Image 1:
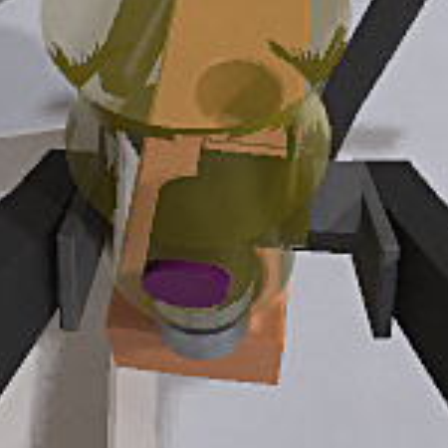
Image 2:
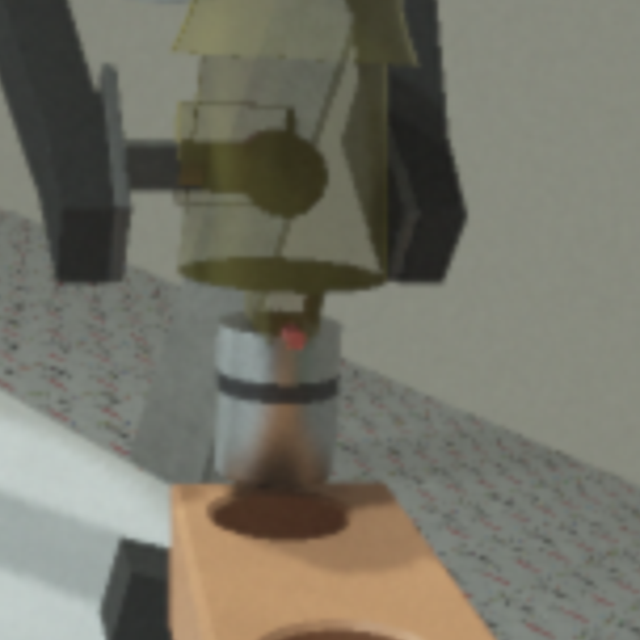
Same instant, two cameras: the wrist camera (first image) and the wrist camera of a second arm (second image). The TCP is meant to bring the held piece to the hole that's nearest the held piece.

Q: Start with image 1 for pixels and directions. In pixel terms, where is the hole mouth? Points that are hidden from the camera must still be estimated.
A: (213, 271)

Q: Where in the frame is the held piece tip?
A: (202, 318)

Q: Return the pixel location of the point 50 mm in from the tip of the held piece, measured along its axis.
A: (198, 178)

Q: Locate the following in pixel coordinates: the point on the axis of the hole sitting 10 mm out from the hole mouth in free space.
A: (213, 248)

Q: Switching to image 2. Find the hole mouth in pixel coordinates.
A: (280, 513)

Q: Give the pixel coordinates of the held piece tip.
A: (274, 470)

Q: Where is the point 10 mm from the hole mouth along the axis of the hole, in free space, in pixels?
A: (282, 447)

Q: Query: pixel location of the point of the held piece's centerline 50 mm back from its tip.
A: (289, 139)

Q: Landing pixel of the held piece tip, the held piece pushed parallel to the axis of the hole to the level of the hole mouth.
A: (274, 486)

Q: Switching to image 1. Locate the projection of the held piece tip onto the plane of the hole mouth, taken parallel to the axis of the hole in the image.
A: (202, 323)

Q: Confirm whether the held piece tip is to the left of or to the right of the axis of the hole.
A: Left

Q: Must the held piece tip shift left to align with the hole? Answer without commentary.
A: No

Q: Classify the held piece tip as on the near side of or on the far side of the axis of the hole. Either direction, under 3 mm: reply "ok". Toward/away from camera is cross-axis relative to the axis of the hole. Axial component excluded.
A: Near side

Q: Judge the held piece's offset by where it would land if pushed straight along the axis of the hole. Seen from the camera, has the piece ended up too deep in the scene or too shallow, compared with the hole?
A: Too shallow

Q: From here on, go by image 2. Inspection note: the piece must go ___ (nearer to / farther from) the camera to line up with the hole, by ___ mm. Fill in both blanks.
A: Nearer to, 11.8 mm

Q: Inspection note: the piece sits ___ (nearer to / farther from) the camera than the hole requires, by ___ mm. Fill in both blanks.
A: Farther from, 11.8 mm
